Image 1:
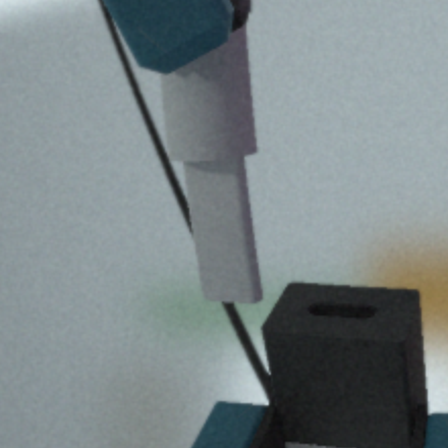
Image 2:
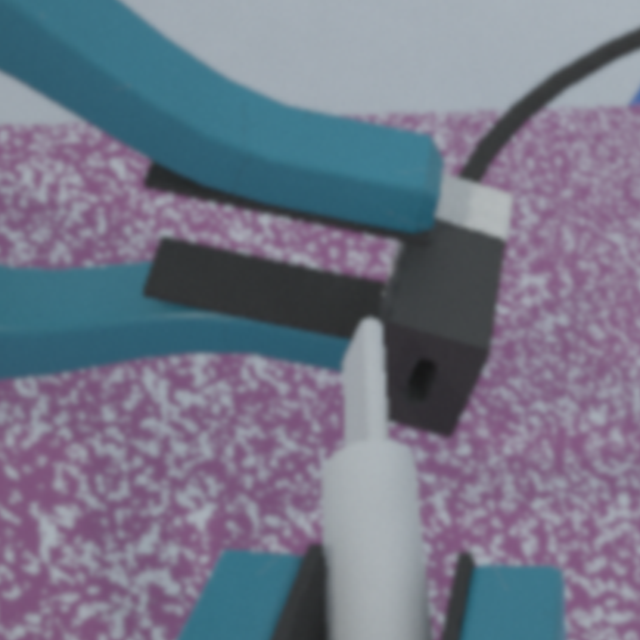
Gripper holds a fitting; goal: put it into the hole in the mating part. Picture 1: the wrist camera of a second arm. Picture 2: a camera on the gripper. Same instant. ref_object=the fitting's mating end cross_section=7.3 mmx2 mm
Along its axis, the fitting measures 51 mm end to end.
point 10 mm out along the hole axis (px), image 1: [333, 232]
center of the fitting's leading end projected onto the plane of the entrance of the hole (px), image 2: [371, 305]
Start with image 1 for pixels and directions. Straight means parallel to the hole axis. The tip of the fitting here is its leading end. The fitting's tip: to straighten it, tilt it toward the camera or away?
Away, by 12.3°.
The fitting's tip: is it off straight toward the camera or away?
Toward, by 12.3°.
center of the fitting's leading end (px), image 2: [362, 343]
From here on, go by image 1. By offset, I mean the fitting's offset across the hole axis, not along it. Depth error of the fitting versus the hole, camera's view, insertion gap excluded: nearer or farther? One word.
nearer
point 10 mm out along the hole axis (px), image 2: [406, 459]
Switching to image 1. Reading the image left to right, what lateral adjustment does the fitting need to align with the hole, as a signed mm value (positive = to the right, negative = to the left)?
+11.8 mm
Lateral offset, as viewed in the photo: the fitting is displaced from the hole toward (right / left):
Left
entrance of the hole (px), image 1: [342, 310]
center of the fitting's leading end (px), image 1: [232, 299]
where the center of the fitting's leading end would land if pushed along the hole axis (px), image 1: [240, 338]
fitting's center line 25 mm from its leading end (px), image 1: [203, 62]
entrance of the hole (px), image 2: [420, 383]
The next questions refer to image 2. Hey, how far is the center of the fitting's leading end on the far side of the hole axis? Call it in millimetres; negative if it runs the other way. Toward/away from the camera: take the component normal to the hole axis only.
-10.4
